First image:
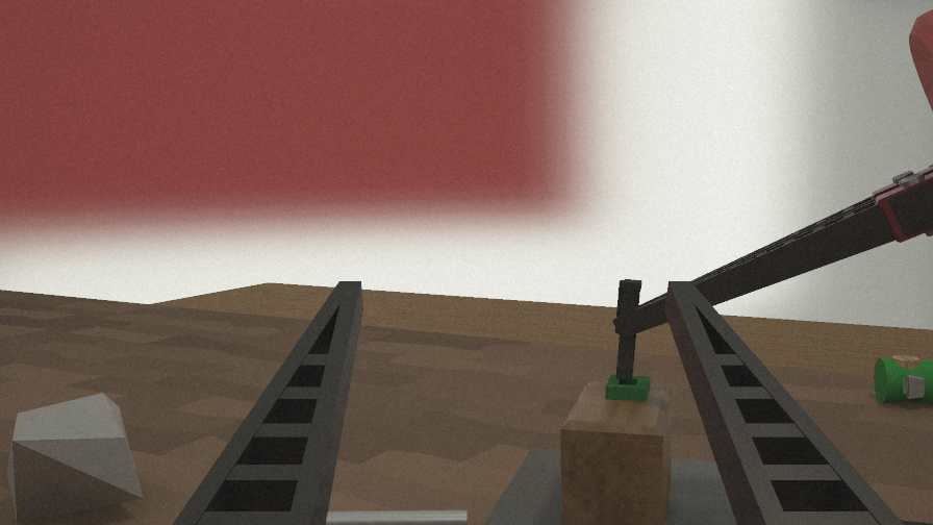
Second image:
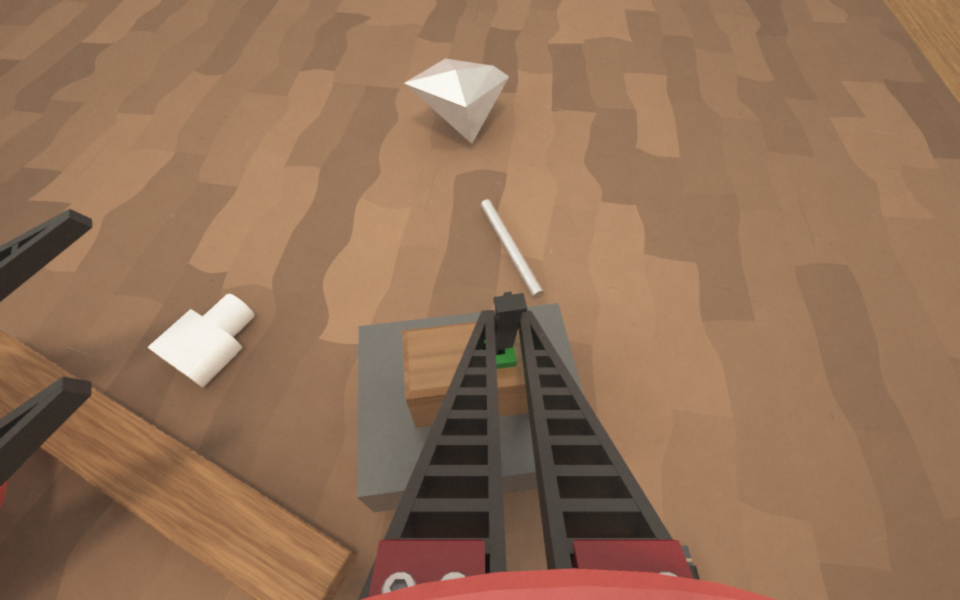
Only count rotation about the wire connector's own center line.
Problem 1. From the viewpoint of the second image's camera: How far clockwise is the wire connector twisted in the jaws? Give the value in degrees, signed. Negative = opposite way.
-10
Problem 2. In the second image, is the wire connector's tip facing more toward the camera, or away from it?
away
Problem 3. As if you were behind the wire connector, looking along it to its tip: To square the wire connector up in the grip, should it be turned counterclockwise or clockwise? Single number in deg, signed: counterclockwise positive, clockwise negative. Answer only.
-10
